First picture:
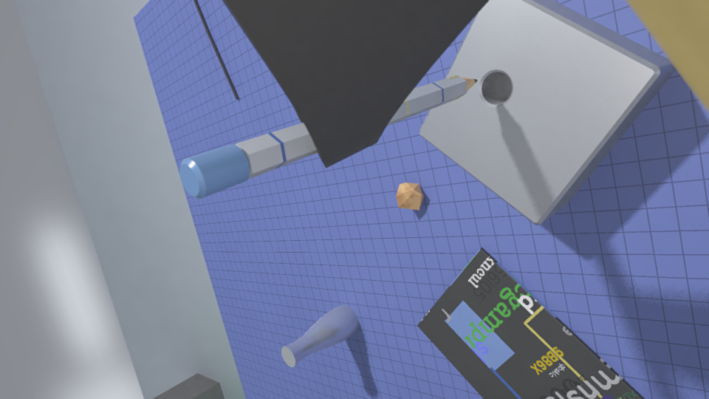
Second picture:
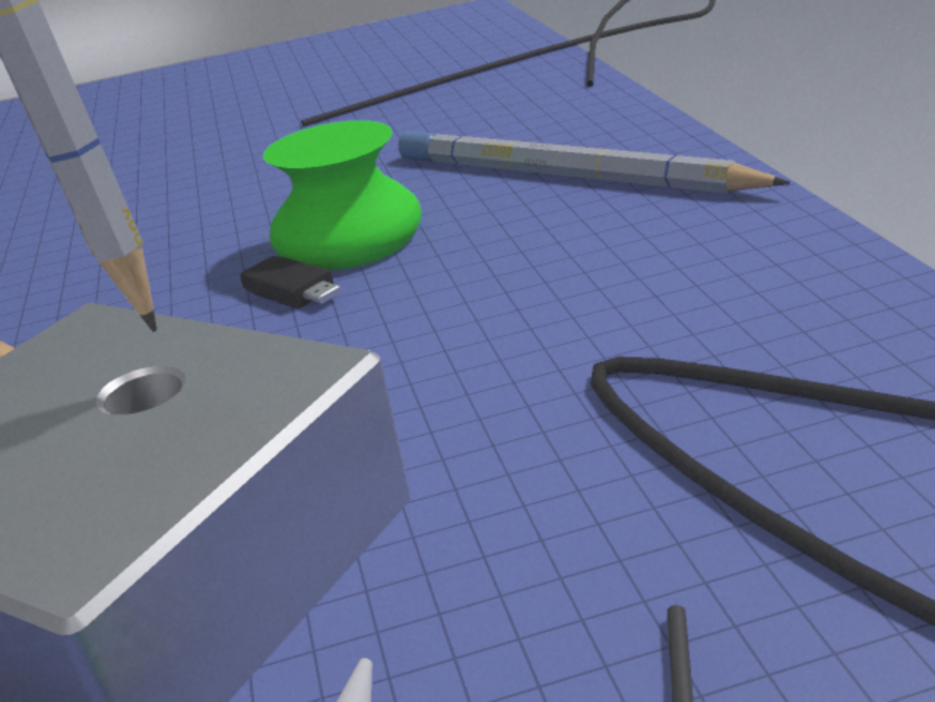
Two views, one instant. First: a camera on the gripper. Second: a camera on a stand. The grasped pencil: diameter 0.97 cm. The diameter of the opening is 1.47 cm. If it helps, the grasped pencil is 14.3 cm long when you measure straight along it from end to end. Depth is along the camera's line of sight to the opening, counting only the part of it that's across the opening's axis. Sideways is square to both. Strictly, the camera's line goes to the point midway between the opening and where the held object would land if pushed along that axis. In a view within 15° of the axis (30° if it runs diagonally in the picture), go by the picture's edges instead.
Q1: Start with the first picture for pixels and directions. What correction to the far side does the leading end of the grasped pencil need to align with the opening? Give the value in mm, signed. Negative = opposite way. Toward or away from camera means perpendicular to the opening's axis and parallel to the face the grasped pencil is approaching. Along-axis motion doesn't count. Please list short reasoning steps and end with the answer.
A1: The first picture: leading end at (476, 80), opening at (495, 88)
The second picture: leading end at (154, 330), opening at (141, 389)
Let g be the gap along the axis, d the offset away from the first picture's camera, and s the offset downward in the first picture
s ≈ -5.0 mm
In the first picture it looks 7.4 mm out along the axis: 0.44 g + 0.9 d + 0.02 s = 7.4
In the second picture it looks 9.6 mm out along the axis: 0.89 g + 0.44 d + 0.12 s = 9.6
Solving: g = 9.7 mm, d = 3.6 mm
=> -3.6
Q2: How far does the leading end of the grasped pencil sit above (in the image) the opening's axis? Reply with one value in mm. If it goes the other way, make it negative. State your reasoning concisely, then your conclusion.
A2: Leading end at (476, 80), opening at (495, 88)
Gap along the axis ≈ 9.6 mm
Pushed straight in, it lands at (486, 78)
Its miss has a component of 11.1 px toward the top of the picture
Scale that way ≈ 2.24 px/mm
Offset = 11.1 / 2.24 = 5.0 mm
=> 5.0
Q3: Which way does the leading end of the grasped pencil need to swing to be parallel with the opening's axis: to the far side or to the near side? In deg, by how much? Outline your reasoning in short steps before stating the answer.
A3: If it were straight, the grasped pencil would be seen about 28° from end-on
It's seen about 27° from end-on
Its tail end leans 28 - 27 = 1° to the near side, so its leading end points to the far side
=> 1° to the near side
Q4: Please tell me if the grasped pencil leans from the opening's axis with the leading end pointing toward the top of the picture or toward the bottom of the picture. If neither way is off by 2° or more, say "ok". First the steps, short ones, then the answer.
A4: Leading end at (476, 80)
50 mm back along its center line: (414, 101)
If it were straight, that would be at (409, 90)
The difference has a component of 12.0 px toward the bottom of the picture
At about 2.78 px/mm, that's 12.0 / 2.78 = 4.3 mm
Its tail end leans asin(4.3 / 50) = 5° that way, so its leading end points toward the top of the picture
=> Up
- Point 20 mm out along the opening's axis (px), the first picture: (473, 92)
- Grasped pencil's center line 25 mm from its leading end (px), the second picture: (100, 210)
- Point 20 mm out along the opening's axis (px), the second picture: (107, 294)
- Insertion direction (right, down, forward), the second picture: [0.15, 0.86, 0.49]
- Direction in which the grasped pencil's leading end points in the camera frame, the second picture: [0.23, 0.82, 0.52]
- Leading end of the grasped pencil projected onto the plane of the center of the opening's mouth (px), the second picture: (169, 374)
